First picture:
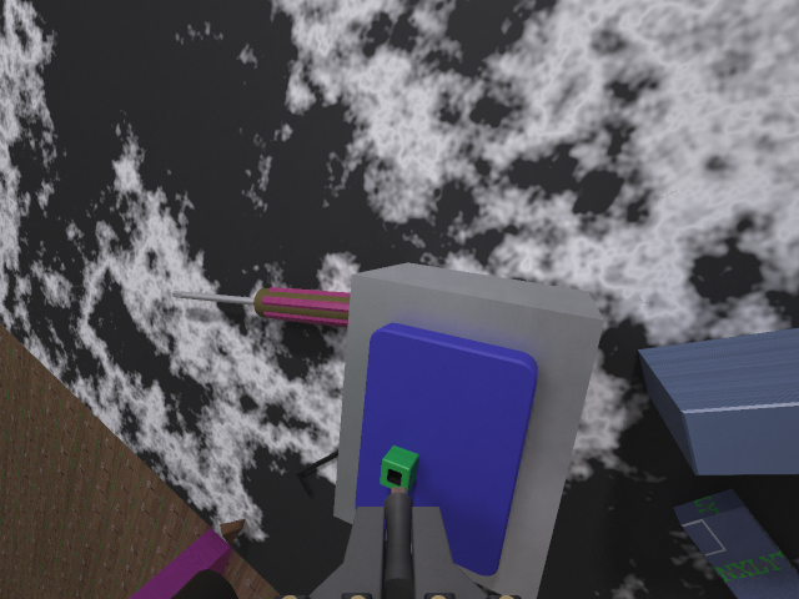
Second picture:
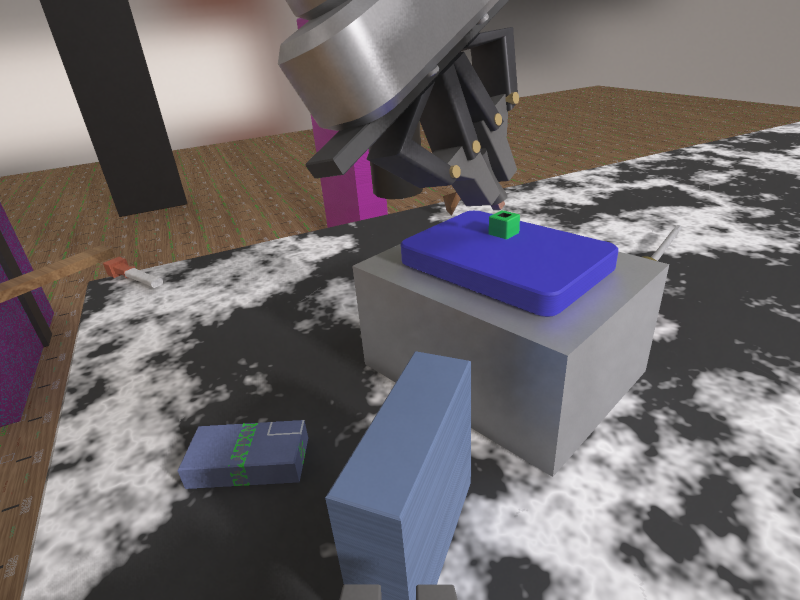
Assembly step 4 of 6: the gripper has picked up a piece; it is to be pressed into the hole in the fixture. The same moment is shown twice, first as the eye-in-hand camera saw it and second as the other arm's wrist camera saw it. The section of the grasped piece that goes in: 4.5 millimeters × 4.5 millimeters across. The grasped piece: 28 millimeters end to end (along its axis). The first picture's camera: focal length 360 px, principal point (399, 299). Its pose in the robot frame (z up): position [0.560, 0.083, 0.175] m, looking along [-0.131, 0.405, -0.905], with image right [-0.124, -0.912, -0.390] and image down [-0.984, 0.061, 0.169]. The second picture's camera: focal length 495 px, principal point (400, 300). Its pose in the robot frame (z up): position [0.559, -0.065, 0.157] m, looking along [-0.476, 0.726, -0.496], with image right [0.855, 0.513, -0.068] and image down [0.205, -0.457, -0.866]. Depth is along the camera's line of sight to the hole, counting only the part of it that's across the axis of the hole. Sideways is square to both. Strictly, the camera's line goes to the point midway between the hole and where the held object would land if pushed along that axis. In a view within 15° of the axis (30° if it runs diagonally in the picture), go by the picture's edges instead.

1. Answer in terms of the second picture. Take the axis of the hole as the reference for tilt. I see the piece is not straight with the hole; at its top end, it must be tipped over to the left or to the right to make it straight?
It must be tipped to the right.
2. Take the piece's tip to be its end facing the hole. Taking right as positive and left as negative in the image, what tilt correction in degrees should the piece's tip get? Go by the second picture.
-23°
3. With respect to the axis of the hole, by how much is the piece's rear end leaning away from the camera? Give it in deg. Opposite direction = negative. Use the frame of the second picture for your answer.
-14
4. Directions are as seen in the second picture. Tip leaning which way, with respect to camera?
Away from the camera.
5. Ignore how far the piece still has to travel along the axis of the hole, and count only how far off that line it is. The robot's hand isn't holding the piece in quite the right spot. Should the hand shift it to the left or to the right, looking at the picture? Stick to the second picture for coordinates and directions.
It should shift it to the right.
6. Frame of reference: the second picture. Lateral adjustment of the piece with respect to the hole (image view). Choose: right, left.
Right
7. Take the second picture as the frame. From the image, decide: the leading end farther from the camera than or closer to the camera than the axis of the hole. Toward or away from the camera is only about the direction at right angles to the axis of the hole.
closer
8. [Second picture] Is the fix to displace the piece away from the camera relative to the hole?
Yes
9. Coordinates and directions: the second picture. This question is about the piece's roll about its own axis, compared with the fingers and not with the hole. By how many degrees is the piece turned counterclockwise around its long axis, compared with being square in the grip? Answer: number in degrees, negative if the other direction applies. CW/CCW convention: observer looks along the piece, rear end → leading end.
0
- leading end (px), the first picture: (398, 491)
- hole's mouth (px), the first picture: (394, 477)
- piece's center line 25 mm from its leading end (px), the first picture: (398, 579)
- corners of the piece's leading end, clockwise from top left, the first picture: (391, 486), (405, 486), (405, 496), (391, 496)
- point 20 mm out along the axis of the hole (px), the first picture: (366, 520)
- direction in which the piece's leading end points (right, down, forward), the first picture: [0.00, -0.42, 0.91]
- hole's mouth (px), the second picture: (504, 215)
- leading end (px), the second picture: (499, 207)
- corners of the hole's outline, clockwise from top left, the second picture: (496, 215), (503, 212), (512, 214), (506, 218)
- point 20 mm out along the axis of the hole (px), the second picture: (506, 170)
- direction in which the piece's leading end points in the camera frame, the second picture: [0.49, 0.68, 0.55]
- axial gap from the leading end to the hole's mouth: 5 mm
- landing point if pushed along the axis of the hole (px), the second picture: (498, 217)
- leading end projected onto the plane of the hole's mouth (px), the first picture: (404, 482)
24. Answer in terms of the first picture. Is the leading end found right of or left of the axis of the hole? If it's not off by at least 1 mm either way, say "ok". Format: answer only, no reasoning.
right
